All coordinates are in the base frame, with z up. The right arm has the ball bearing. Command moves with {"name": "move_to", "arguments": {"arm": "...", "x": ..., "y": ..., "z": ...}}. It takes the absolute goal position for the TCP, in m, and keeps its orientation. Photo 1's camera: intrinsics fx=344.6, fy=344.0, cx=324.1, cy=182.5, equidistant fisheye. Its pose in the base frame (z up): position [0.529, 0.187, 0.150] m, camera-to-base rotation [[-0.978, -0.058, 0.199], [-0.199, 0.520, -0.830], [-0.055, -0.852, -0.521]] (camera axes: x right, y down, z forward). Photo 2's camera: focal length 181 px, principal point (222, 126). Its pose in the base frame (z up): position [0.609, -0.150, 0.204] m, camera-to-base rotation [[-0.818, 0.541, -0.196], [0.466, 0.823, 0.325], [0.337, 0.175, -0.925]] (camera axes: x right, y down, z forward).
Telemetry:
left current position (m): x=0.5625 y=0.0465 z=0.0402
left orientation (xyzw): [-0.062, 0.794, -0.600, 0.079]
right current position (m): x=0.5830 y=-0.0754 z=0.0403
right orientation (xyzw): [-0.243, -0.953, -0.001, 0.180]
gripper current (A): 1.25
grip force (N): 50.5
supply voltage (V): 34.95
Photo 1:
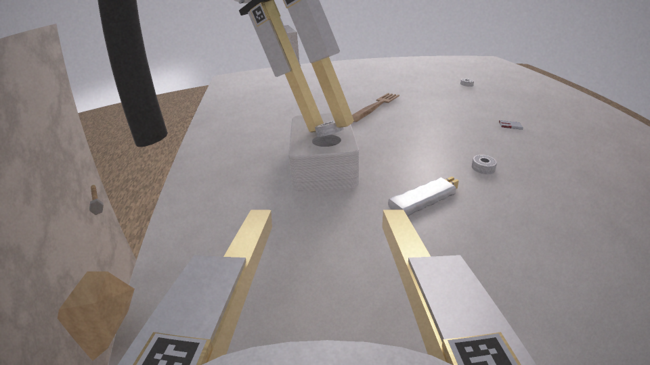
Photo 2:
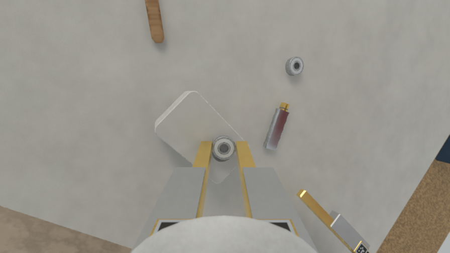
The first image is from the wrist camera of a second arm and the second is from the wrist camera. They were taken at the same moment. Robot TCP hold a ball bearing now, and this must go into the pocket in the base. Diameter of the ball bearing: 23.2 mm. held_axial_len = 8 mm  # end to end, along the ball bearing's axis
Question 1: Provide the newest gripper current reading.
1.25 A
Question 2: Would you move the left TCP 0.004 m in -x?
{"name": "move_to", "arguments": {"arm": "left", "x": 0.5585, "y": 0.0465, "z": 0.0402}}
